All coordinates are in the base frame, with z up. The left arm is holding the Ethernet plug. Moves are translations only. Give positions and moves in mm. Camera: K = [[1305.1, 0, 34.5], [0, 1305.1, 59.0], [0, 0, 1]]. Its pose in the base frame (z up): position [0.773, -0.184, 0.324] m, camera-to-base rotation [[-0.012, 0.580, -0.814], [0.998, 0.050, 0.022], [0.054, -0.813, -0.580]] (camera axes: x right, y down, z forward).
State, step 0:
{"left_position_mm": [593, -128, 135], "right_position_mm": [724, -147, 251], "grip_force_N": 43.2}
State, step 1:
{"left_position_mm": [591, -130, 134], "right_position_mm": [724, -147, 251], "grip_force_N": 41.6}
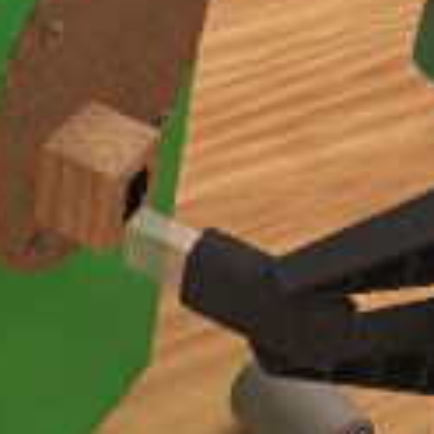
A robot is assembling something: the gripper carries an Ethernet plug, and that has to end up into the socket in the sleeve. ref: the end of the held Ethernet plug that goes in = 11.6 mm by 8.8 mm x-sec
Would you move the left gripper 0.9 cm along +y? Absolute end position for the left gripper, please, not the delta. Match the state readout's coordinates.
[591, -121, 134]
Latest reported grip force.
41.6 N
